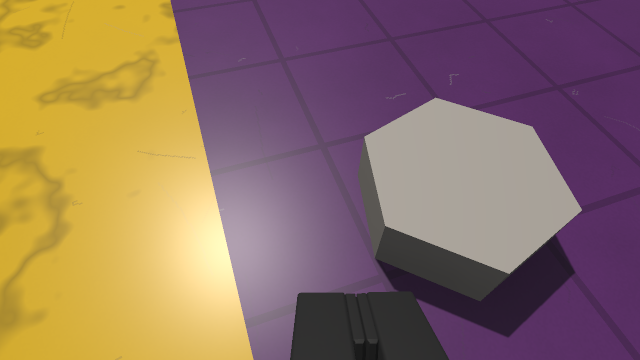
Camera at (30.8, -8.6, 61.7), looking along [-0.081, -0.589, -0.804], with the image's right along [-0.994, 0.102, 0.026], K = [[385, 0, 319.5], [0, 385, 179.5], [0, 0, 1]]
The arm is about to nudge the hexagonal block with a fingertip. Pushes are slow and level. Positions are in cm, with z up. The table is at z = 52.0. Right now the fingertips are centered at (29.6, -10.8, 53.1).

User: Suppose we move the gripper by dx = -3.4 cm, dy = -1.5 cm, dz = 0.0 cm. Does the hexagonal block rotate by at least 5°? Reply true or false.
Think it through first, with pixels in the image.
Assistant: The push goes from (354, 333) to (481, 257).
In the image, it goes mostly right.
The center of mass is at (455, 190). Projected to the push's height, it's at (458, 185).
The push's line passes below the center of mass.
Pushing right, below the center of mass, turns it counterclockwise.
Answer: true
